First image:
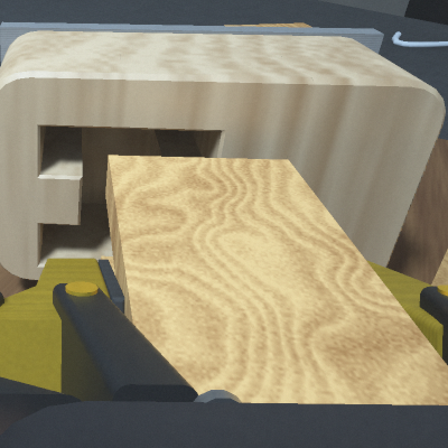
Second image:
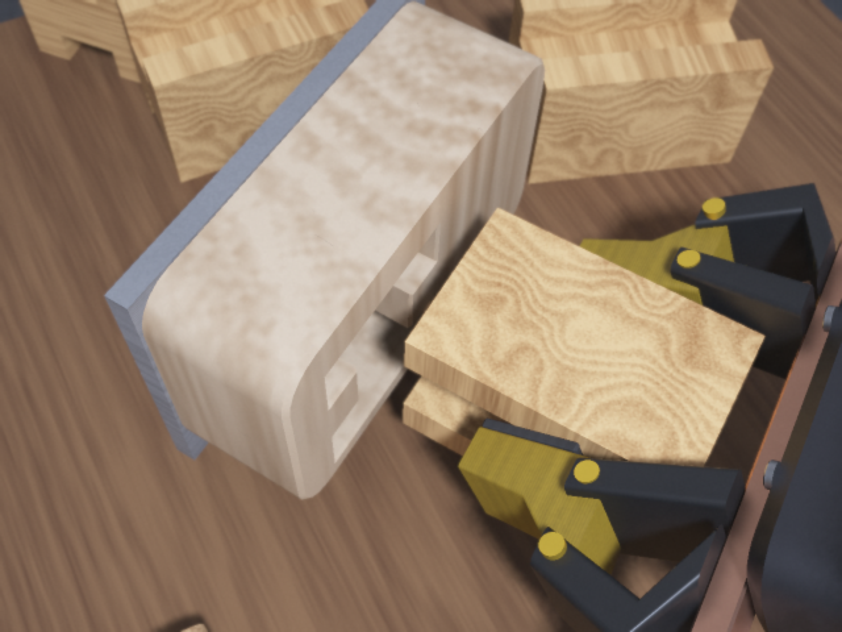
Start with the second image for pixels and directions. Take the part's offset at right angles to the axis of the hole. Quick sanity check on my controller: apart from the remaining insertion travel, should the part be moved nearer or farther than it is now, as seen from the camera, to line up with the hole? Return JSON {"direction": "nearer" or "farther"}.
{"direction": "nearer"}
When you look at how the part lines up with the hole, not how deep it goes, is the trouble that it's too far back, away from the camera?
Yes
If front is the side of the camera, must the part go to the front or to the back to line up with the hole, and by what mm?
To the front, 6.7 mm.
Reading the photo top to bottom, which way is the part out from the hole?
Toward the top
